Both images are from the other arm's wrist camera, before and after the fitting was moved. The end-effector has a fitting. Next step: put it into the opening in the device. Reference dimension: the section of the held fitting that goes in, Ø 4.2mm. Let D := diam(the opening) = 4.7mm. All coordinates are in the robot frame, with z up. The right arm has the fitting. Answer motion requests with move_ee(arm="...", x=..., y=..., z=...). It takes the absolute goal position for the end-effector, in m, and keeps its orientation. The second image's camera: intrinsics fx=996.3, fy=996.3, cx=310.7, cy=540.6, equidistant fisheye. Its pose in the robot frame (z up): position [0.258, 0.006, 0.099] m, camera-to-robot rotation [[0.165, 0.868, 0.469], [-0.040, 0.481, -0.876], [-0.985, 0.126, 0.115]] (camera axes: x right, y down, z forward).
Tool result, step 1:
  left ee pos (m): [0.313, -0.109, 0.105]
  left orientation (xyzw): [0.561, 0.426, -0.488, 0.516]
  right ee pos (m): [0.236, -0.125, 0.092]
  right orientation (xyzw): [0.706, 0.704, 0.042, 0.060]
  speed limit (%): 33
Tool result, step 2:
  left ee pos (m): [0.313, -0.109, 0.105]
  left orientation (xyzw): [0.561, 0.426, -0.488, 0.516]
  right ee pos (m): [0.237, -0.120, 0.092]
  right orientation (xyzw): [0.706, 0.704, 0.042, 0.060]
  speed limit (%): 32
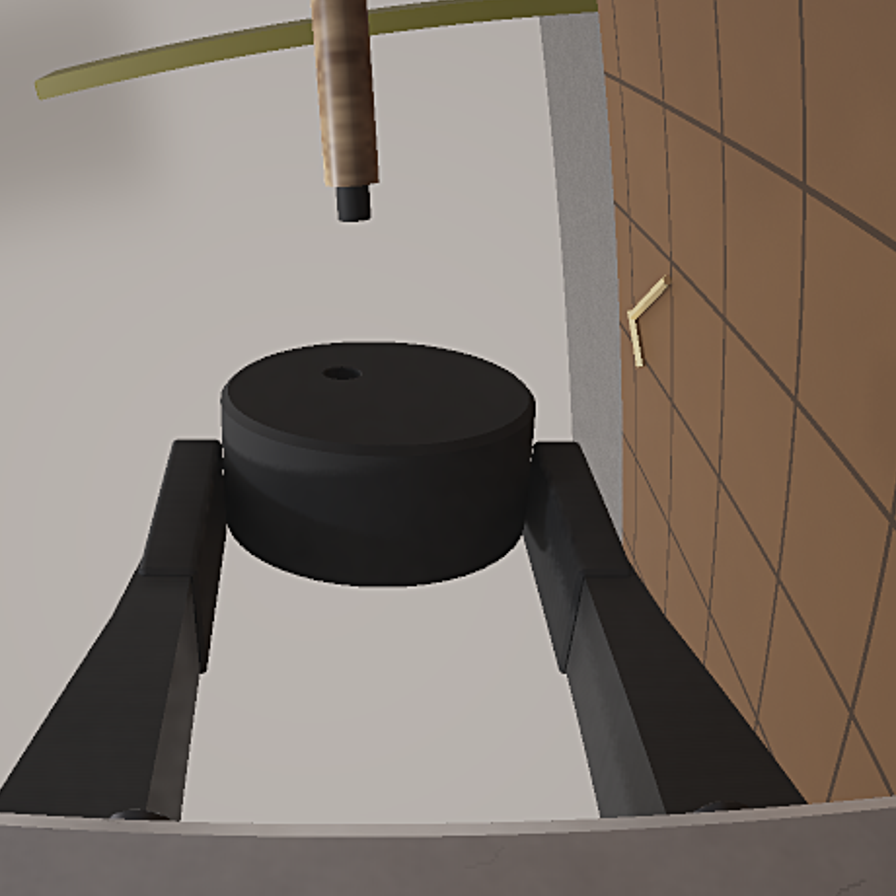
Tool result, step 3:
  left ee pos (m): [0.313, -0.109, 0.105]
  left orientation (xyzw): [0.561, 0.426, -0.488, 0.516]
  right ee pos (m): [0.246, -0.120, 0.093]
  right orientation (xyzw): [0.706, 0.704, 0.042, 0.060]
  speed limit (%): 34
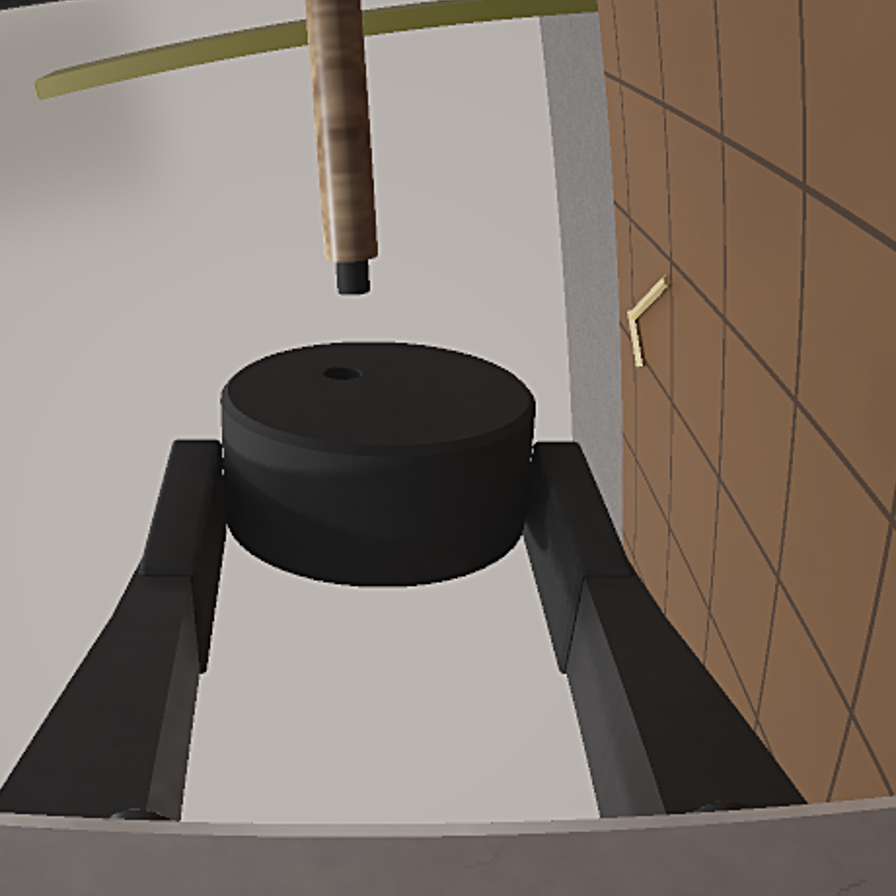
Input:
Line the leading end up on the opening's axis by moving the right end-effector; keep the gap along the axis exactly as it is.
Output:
move_ee(arm="right", x=0.246, y=-0.117, z=0.094)
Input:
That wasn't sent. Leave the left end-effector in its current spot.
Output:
move_ee(arm="left", x=0.313, y=-0.109, z=0.105)
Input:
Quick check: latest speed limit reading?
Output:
34%
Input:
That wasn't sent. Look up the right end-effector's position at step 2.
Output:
[0.237, -0.120, 0.092]
